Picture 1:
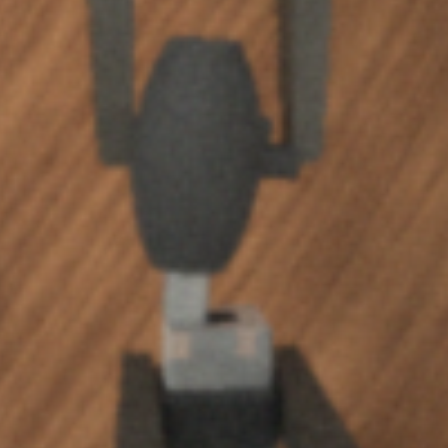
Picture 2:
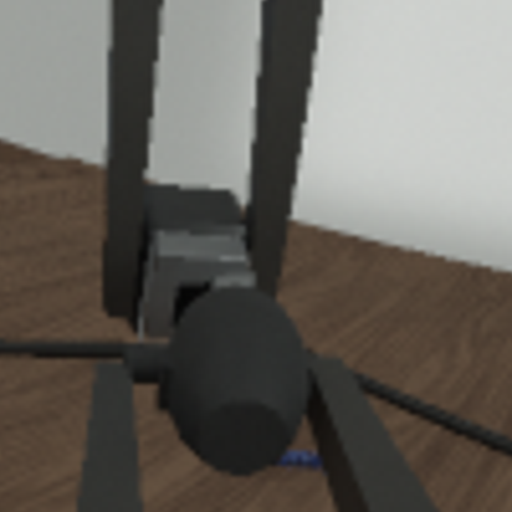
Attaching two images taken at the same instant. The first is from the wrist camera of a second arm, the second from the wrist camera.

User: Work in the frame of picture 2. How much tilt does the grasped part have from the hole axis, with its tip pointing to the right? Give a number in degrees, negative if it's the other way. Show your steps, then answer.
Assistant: Tip at (229, 298)
30 mm back along its center line: (237, 386)
If it were straight, that would be at (253, 387)
The difference has a component of 15.3 px to the left
At about 7.21 px/mm, that's 15.3 / 7.21 = 2.1 mm
Its tail end leans asin(2.1 / 30) = 4° that way, so its tip points to the right
=> 4
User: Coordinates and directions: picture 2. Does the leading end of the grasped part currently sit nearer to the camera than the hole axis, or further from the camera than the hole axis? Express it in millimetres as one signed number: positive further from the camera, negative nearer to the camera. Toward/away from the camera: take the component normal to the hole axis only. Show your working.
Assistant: Picture 2: tip at (229, 298), hole at (195, 309)
Picture 1: tip at (183, 319), hole at (214, 317)
Let g be the gap along the axis, d the offset away from picture 2's camera, and s the offset to the right in picture 2
s ≈ 5.8 mm
In picture 2 it looks -0.8 mm out along the axis: 0.45 g + 0.89 d - 0.03 s = -0.8
In picture 1 it looks -0.3 mm out along the axis: 0.98 g + 0.19 d - 0.09 s = -0.3
Solving: g = 0.4 mm, d = -0.9 mm
=> -0.9
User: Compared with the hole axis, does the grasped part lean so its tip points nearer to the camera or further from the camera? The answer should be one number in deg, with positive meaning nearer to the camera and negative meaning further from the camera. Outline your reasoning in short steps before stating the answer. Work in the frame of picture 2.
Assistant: If it were straight, the grasped part would be seen about 27° from end-on
It's seen about 25° from end-on
Its tail end leans 27 - 25 = 2° nearer to the camera, so its tip points further from the camera
=> -2
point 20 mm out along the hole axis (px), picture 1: (215, 194)
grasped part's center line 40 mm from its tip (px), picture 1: (202, 67)
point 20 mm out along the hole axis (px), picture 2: (206, 367)
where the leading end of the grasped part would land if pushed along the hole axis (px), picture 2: (229, 297)
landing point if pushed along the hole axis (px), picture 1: (183, 321)
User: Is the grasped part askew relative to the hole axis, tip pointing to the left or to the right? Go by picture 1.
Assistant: left
